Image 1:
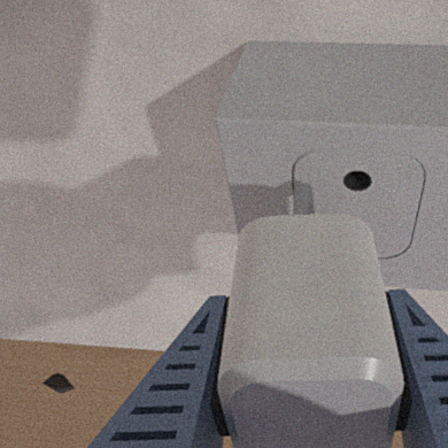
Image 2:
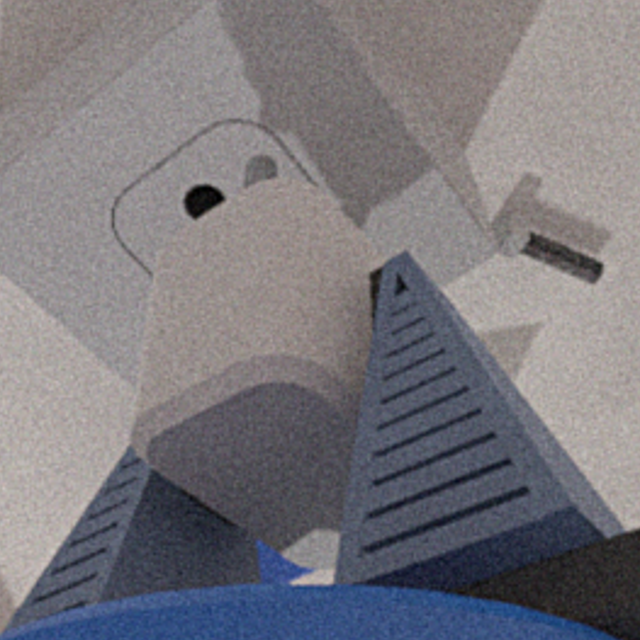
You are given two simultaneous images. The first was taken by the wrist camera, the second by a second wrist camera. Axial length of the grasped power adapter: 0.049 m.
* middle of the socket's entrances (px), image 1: (355, 210)
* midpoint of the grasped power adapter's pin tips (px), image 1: (304, 220)
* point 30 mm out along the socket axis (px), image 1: (352, 326)
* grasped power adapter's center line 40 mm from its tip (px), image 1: (310, 383)
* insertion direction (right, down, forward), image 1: [0.11, -0.67, 0.73]
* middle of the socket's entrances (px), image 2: (245, 247)
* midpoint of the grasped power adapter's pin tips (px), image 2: (303, 209)
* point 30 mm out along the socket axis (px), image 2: (241, 369)
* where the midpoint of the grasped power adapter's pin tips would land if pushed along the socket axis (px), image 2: (302, 198)
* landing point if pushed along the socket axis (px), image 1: (305, 210)
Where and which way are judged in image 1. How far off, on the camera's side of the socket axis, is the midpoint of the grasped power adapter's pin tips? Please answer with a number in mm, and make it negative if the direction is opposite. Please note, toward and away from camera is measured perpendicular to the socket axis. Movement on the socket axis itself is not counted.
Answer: -2
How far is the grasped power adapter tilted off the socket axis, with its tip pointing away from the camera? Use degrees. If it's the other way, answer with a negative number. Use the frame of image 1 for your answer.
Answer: 7
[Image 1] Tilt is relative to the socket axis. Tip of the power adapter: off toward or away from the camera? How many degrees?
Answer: Away, 7°
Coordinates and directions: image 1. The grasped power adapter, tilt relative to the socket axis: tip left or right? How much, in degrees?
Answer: left, 7°
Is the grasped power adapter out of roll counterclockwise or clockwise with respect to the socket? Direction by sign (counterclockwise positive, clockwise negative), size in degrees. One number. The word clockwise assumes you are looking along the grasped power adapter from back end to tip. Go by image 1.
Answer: 1
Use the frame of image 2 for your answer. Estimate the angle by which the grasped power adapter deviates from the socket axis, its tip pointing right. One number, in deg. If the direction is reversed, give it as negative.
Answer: 2
